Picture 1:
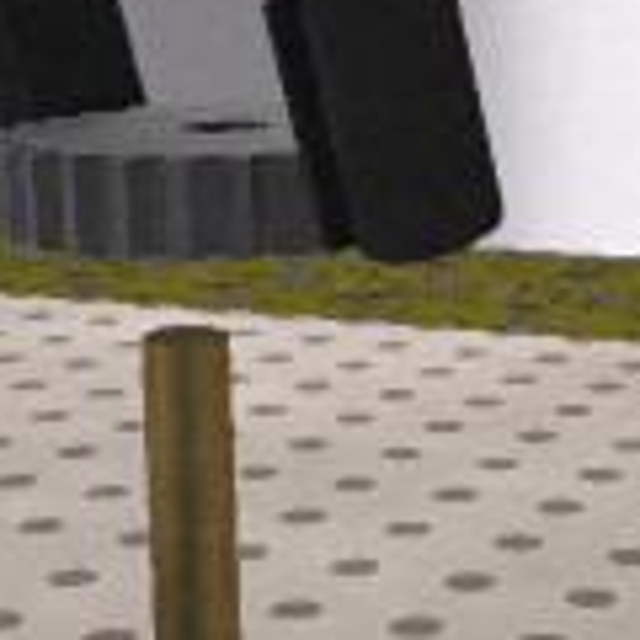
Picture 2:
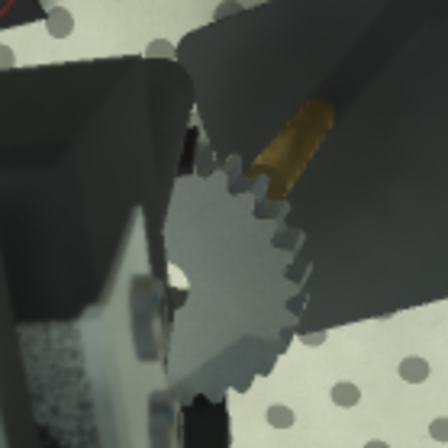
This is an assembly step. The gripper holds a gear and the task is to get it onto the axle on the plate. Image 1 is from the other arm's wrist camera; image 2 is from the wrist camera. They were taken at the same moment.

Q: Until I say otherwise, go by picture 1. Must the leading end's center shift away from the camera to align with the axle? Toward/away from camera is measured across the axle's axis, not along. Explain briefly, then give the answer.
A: Picture 1: leading end at (228, 219), axle at (185, 335)
Picture 2: leading end at (180, 264), axle at (262, 187)
Let g be the gap along the axis, d the offset away from picture 1's camera, and s the offset to the right in picture 1
s ≈ 5.1 mm
In picture 1 it looks 12.8 mm out along the axis: 0.98 g + 0.22 d = 12.8
In picture 2 it looks 21.2 mm out along the axis: 0.37 g + 0.92 d + 0.08 s = 21.2
Solving: g = 8.8 mm, d = 19.1 mm
Final answer: No
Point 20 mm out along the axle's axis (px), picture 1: (177, 144)
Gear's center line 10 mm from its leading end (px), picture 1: (225, 131)
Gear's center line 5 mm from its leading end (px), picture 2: (172, 274)
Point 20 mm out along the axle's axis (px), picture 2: (235, 222)
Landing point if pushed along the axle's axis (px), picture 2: (194, 247)
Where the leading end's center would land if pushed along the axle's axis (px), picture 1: (231, 296)
